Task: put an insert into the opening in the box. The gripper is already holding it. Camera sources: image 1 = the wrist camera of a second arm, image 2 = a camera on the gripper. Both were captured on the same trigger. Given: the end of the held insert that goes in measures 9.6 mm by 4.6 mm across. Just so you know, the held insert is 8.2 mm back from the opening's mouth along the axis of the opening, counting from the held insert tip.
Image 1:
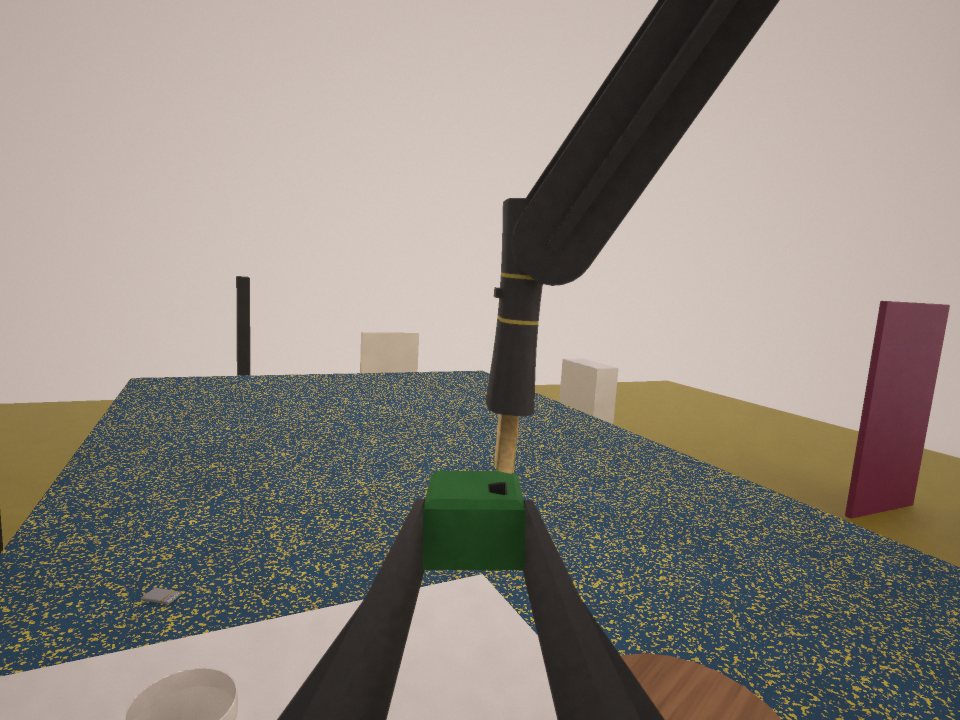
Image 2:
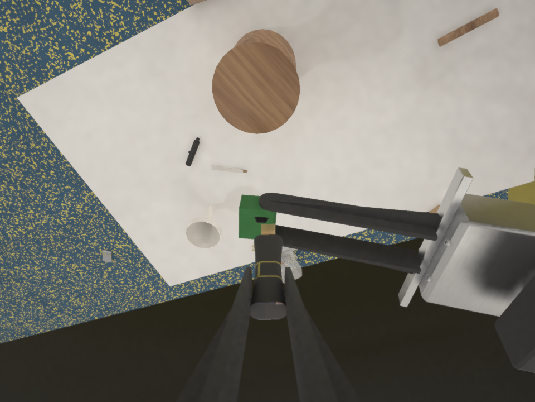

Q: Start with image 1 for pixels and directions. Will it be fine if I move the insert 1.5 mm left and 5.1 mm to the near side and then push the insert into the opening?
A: Not yet. That move goes the wrong way. Swing the insert's back end 4 degrees left, pivoting on its leading end. Roll it 5 degrees clockwise, as seen from its back end. Shift the insert 1.5 mm left and 5.1 mm to the far side. Then slide it straight in.
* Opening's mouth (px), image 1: (497, 488)
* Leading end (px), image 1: (503, 467)
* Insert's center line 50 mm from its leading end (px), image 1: (520, 289)
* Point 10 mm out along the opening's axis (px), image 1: (498, 455)
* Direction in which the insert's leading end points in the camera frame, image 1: [-0.08, 0.98, 0.18]
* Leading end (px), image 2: (268, 226)
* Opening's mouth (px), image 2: (261, 220)
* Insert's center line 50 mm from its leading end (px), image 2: (268, 278)
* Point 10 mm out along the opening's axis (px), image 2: (260, 228)
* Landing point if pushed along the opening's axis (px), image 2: (268, 219)
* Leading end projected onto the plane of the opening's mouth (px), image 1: (502, 495)
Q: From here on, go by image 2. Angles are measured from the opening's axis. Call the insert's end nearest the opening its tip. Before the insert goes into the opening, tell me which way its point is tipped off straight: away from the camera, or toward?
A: Away
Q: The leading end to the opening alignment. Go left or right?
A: Left
